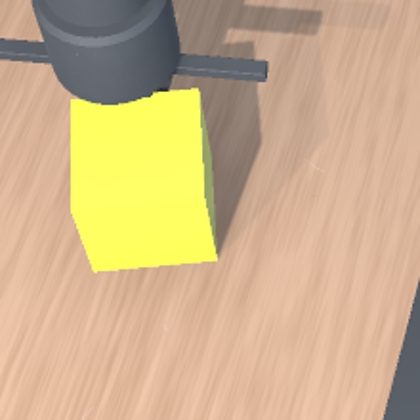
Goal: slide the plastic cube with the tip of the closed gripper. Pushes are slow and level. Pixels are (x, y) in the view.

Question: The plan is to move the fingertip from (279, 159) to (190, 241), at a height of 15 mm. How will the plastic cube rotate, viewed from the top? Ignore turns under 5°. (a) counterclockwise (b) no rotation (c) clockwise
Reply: c
